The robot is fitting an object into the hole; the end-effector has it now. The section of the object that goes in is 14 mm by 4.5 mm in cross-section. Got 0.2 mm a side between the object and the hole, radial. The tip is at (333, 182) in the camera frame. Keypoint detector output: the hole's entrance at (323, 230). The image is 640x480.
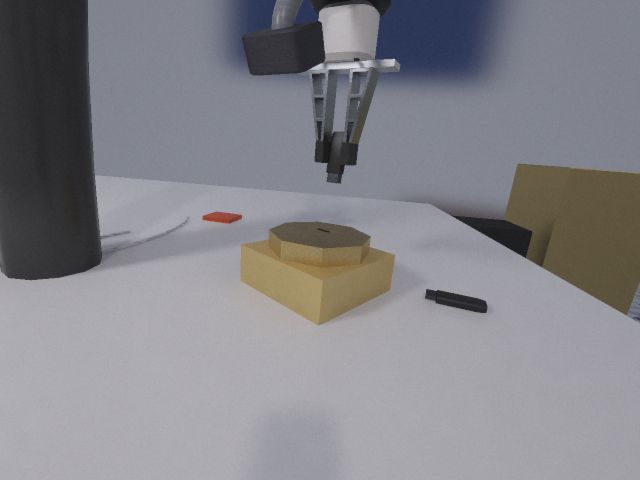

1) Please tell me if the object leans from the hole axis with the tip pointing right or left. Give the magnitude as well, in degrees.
4 degrees left

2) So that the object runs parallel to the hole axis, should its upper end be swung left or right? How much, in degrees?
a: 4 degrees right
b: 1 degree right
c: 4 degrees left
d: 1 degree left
c

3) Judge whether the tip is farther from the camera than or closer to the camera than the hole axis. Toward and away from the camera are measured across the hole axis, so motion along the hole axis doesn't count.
Farther

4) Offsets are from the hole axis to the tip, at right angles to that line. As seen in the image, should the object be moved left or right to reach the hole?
Left

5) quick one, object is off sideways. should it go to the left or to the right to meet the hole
to the left

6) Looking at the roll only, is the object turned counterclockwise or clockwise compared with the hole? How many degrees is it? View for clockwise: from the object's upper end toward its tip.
Can't tell exactly from this view: probably between 11 degrees clockwise and 21 degrees counterclockwise. A closer look or another angle would help.

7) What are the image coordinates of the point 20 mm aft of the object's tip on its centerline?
(336, 161)

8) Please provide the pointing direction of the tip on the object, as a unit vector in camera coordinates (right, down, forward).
[-0.15, 0.98, 0.09]

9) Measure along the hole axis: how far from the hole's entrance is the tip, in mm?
39.6 mm

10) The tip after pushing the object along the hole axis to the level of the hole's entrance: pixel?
(329, 222)

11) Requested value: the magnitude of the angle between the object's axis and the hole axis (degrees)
11
